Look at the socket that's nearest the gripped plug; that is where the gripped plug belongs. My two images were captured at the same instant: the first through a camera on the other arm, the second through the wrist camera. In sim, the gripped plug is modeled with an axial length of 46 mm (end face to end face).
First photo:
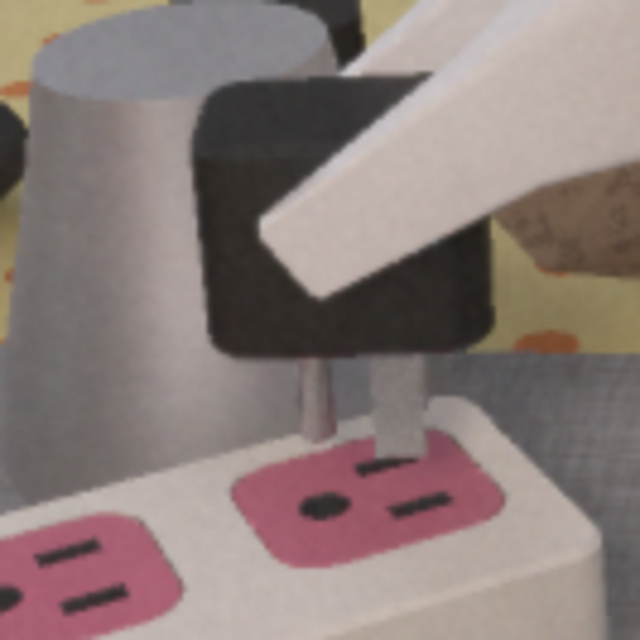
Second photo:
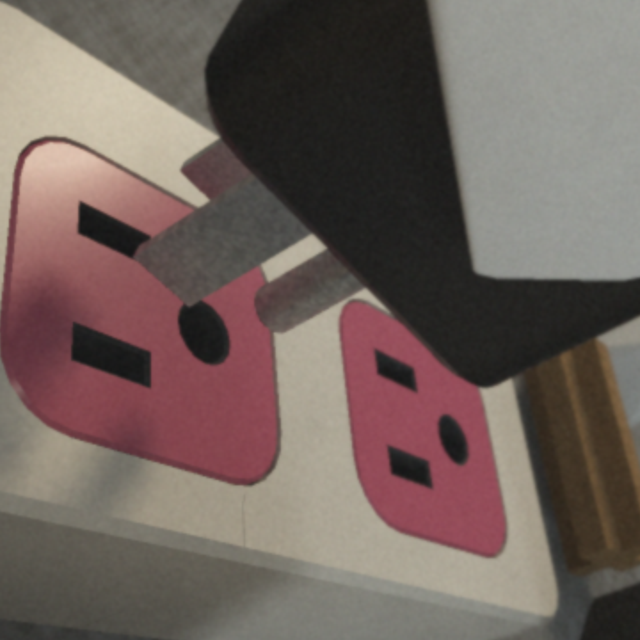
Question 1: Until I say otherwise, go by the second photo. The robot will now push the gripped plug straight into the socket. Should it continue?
Not yet. Turn the gripped plug 24 degrees anticlockwise, as seen from its back end. Then guide it straight in.
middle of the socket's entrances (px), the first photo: [366, 494]
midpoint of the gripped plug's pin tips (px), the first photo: [363, 434]
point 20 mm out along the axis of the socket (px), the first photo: [350, 359]
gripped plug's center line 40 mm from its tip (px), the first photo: [342, 149]
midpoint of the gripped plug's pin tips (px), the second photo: [224, 270]
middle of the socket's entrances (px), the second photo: [158, 311]
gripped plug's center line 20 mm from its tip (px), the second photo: [398, 166]
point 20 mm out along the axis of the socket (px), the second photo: [325, 219]
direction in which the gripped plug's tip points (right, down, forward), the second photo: [-0.81, 0.45, 0.37]
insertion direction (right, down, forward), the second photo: [-0.83, 0.43, 0.35]
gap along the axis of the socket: 9 mm
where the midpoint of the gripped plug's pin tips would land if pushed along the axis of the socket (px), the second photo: [153, 310]
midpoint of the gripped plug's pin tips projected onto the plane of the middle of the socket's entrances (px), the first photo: [370, 492]
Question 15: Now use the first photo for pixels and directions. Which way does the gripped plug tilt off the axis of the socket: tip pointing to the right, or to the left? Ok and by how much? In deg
left, 2 degrees
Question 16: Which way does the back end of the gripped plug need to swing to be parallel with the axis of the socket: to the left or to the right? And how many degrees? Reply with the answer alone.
left, 2 degrees
